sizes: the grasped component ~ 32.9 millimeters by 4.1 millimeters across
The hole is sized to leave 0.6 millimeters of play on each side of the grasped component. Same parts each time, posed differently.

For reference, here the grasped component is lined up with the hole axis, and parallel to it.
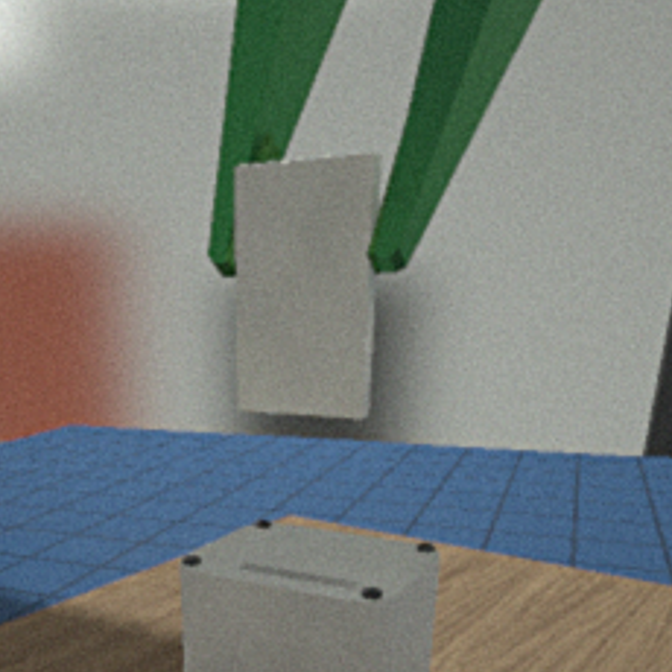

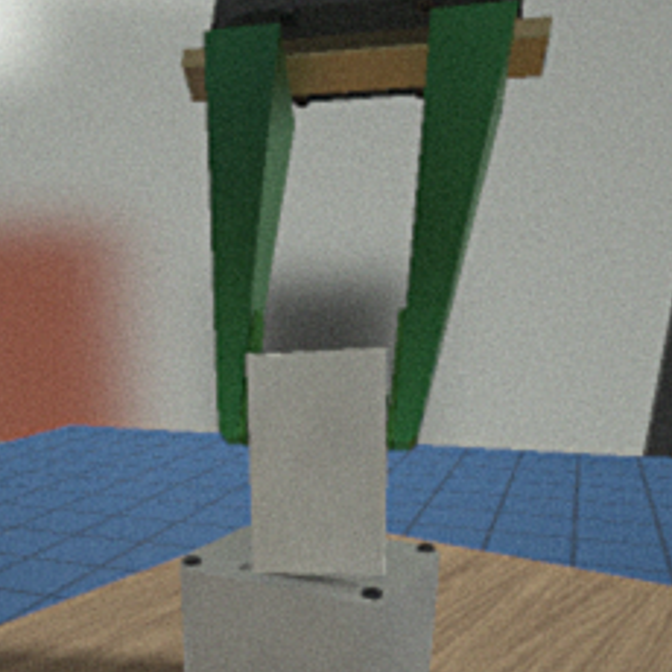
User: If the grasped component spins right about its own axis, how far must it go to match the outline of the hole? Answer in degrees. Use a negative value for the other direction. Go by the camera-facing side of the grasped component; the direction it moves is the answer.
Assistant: -14
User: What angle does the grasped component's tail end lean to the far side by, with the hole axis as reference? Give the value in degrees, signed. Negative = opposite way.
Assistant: 8
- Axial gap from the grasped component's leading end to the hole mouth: 3.0 mm

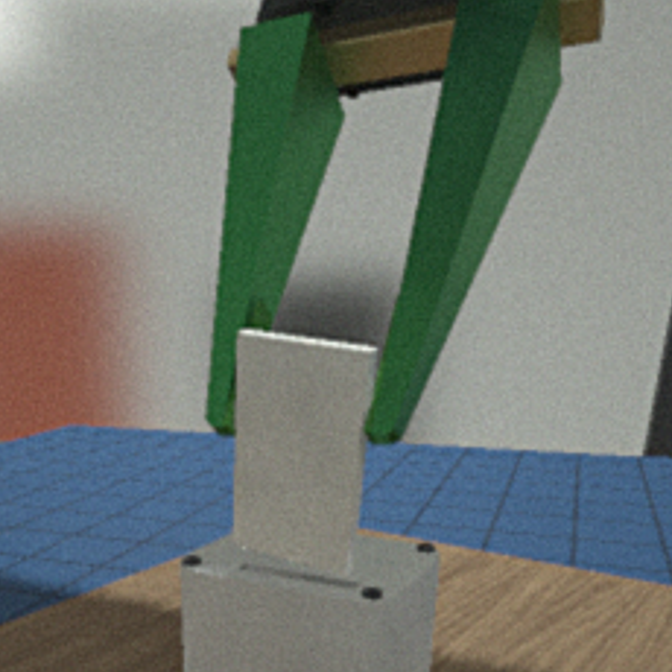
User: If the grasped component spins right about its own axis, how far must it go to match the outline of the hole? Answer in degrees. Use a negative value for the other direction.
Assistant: 3
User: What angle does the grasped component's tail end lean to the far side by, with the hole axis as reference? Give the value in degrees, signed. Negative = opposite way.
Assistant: -7
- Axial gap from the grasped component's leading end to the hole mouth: 6.2 mm

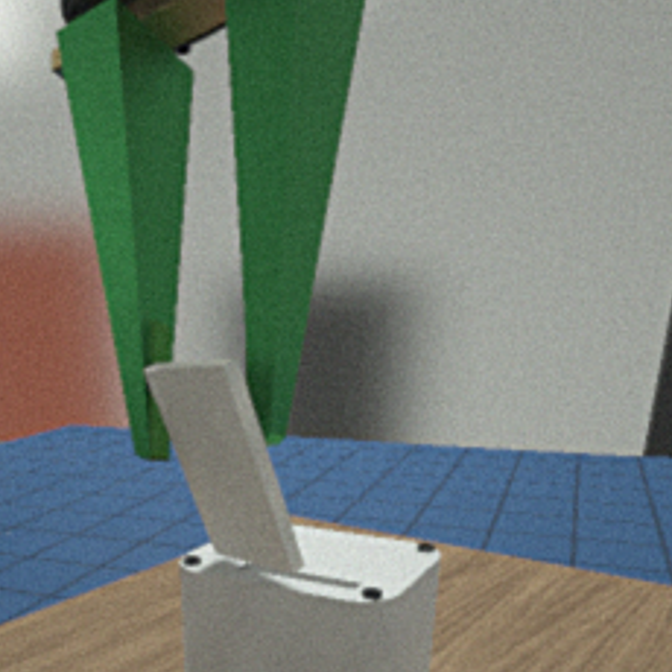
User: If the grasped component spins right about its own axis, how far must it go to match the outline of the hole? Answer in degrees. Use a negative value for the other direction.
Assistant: 21
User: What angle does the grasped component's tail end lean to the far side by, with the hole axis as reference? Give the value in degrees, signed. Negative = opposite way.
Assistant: -9
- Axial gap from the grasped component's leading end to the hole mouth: 3.6 mm

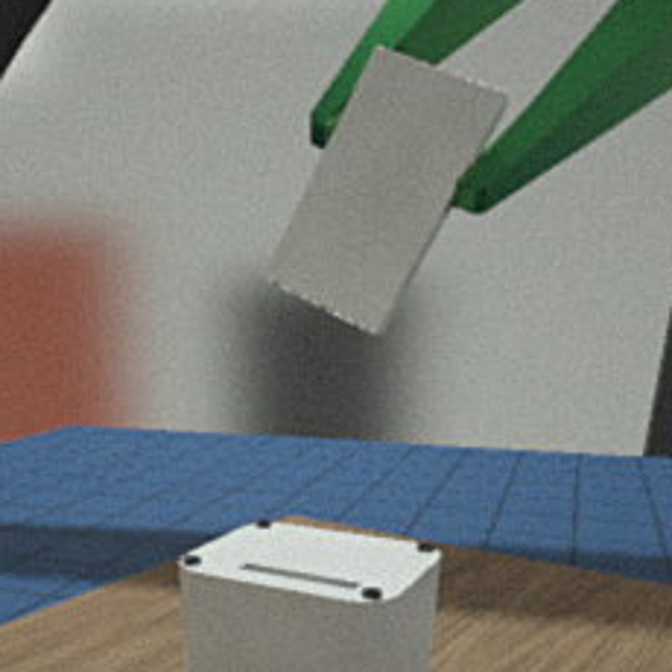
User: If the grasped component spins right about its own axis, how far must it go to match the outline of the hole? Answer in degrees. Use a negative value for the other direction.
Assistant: 0
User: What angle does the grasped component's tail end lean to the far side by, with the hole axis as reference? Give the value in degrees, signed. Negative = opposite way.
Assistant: 6
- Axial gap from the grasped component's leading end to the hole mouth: 65.2 mm

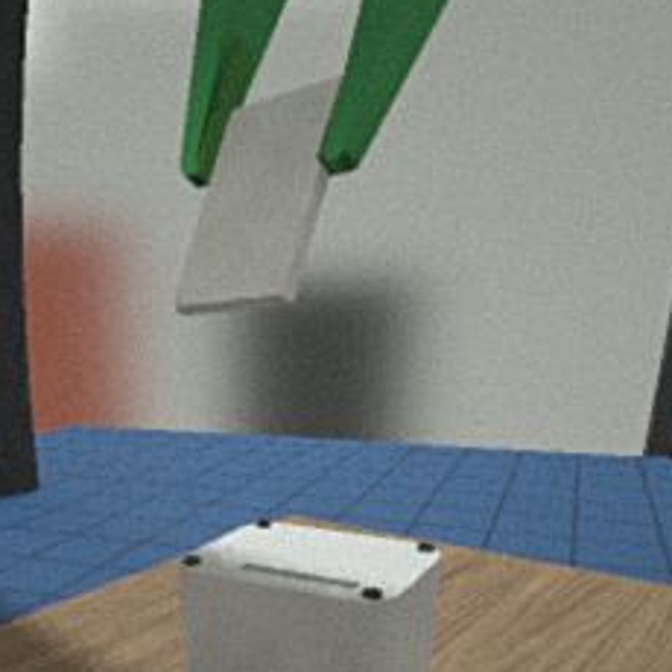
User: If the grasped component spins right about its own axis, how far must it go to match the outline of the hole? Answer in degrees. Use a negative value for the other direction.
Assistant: 10
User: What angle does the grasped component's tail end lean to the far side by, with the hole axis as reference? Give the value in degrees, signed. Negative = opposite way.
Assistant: 29
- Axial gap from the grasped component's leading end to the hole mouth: 65.6 mm

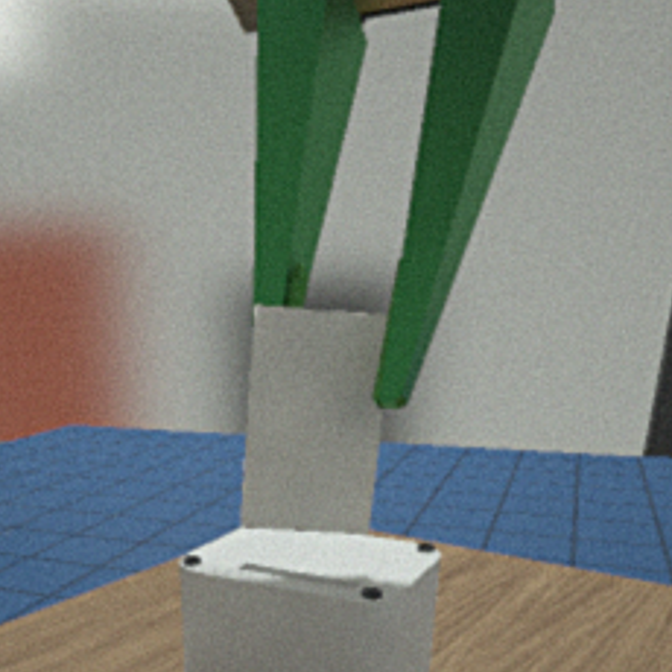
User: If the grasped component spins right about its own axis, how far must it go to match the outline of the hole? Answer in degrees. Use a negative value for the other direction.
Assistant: -32
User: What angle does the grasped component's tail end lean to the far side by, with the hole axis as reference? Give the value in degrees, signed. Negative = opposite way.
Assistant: 5
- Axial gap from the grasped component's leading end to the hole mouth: 11.6 mm
